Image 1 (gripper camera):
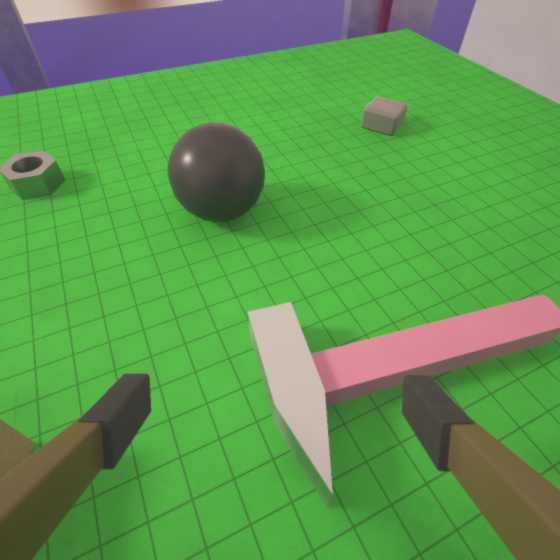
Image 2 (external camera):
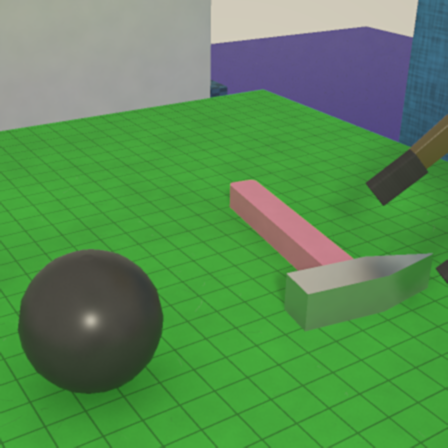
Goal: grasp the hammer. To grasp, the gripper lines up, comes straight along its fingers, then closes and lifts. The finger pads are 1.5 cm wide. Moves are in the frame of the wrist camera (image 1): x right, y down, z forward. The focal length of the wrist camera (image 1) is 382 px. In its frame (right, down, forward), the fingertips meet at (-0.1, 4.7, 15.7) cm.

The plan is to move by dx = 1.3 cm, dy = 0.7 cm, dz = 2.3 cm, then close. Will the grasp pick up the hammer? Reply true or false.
false

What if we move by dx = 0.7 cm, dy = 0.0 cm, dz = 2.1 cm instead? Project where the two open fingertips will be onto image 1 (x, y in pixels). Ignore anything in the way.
(181, 380) and (403, 381)

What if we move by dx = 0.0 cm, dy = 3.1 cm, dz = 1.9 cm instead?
(164, 449) and (389, 450)

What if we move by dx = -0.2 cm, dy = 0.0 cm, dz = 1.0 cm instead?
(153, 386) and (390, 388)
